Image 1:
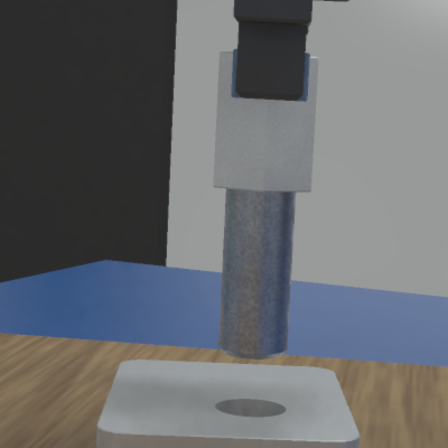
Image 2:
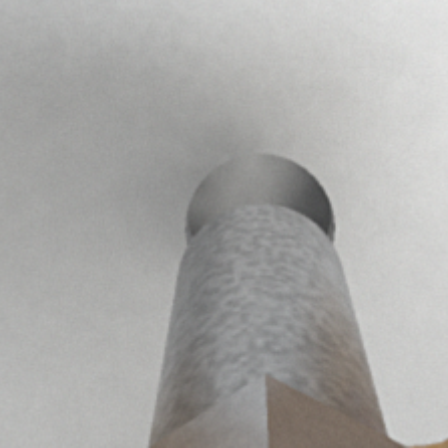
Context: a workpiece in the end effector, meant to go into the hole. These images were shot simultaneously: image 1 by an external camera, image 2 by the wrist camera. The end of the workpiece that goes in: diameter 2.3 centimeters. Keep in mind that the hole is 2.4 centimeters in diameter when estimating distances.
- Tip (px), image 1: (252, 353)
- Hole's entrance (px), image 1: (250, 407)
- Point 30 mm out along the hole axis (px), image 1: (255, 319)
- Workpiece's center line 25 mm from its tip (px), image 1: (256, 279)
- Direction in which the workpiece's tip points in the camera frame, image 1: [-0.06, 0.99, 0.13]
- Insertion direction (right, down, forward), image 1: [-0.06, 0.99, 0.13]
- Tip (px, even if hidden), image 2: (260, 281)
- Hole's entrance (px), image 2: (260, 228)
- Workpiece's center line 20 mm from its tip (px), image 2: (264, 358)
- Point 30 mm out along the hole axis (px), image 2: (265, 320)
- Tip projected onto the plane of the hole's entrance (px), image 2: (258, 229)
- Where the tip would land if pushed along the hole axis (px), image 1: (249, 407)
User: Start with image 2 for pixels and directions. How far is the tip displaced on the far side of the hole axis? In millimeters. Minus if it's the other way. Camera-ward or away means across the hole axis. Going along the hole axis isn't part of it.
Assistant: 0.1
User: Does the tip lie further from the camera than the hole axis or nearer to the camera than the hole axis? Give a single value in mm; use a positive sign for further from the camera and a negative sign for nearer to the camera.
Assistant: 0.1
